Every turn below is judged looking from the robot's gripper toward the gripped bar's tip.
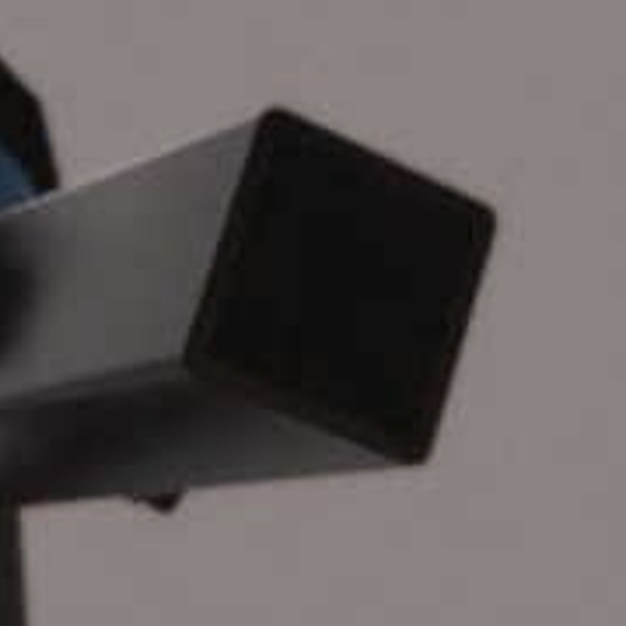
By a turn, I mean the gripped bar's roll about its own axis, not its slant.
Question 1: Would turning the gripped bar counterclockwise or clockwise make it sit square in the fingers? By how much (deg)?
10° counterclockwise
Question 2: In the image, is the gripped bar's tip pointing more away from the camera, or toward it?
toward
